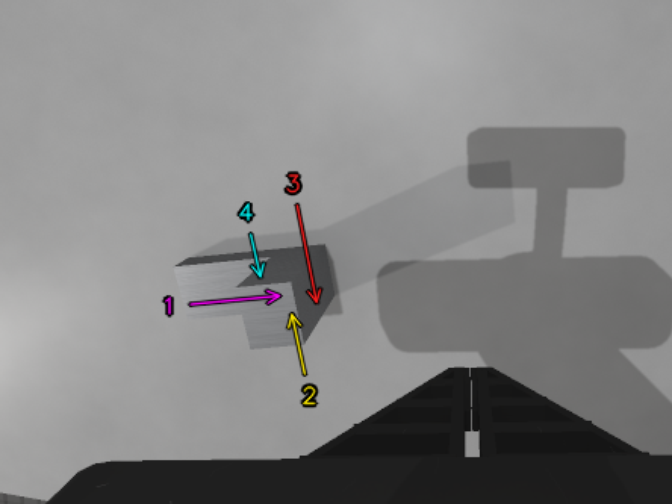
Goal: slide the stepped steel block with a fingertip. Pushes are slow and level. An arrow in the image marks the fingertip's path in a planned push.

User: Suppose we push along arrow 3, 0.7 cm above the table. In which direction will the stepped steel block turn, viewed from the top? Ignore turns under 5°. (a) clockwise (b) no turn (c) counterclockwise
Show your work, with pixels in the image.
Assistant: The push goes from (297, 204) to (316, 302).
In the image, it goes mostly down.
The center of mass is at (269, 288). Projected to the push's height, it's at (279, 279).
The push's line passes right of the center of mass.
Pushing down, right of the center of mass, turns it clockwise.
Answer: a
